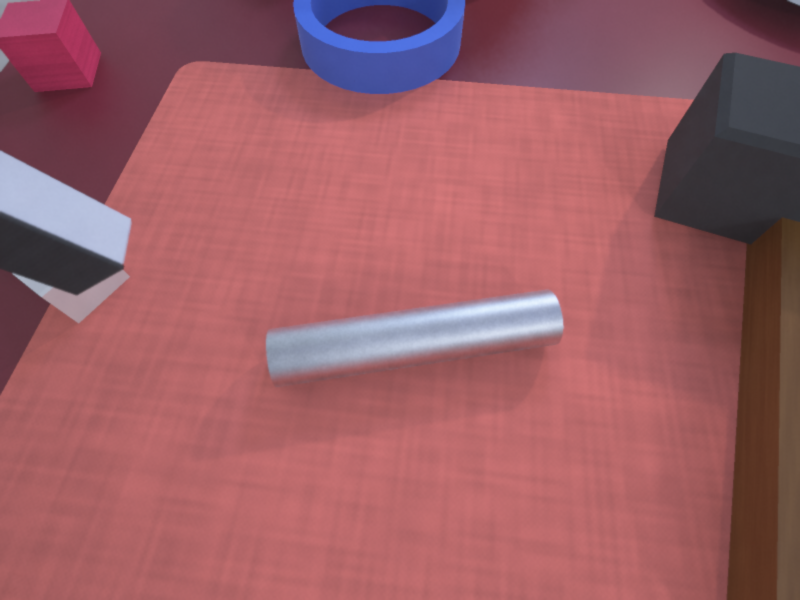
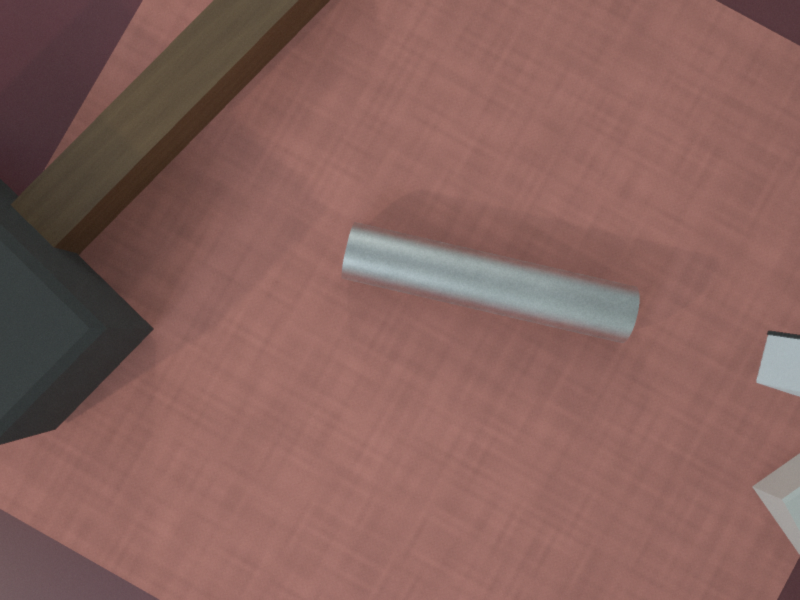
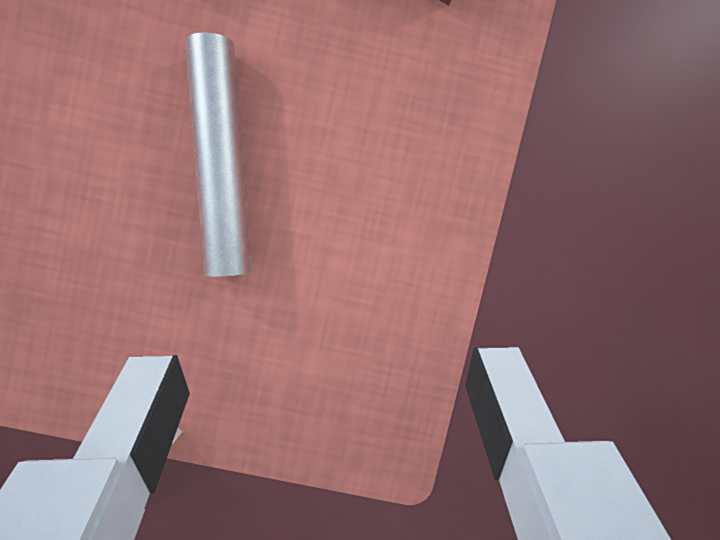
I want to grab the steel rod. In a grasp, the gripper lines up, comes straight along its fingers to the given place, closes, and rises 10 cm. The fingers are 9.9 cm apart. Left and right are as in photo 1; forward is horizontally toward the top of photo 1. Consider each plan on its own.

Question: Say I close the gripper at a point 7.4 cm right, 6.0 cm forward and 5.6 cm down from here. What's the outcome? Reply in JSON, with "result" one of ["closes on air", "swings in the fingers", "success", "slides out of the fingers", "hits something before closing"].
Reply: {"result": "success"}

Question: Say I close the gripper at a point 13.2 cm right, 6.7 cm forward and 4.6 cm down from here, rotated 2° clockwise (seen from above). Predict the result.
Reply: It slips out of the fingers as they lift.

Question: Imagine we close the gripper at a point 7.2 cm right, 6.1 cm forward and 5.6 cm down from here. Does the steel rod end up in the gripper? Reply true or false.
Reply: true

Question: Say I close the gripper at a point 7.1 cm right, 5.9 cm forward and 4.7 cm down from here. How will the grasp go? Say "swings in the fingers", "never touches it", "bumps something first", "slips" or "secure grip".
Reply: slips

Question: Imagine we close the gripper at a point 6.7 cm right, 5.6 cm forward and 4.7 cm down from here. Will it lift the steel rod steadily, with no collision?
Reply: No

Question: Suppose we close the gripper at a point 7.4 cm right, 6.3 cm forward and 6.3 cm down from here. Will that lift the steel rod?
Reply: Yes

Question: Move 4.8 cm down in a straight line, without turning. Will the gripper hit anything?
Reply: No.

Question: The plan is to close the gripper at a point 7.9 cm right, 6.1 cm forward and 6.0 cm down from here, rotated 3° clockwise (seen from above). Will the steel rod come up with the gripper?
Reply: Yes.

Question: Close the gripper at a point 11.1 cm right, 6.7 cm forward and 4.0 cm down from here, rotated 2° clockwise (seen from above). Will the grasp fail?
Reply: Yes.

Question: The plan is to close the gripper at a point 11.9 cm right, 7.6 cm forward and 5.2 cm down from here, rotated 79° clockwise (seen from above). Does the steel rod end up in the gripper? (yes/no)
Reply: no

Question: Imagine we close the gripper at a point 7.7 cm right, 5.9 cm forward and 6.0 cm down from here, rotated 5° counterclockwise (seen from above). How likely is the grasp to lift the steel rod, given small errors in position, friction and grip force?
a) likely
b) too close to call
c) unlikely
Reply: a

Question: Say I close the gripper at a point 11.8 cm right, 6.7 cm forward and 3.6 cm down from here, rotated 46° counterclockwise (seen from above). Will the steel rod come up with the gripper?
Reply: No

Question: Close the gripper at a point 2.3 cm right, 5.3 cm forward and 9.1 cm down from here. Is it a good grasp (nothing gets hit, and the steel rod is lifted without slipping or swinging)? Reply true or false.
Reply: false
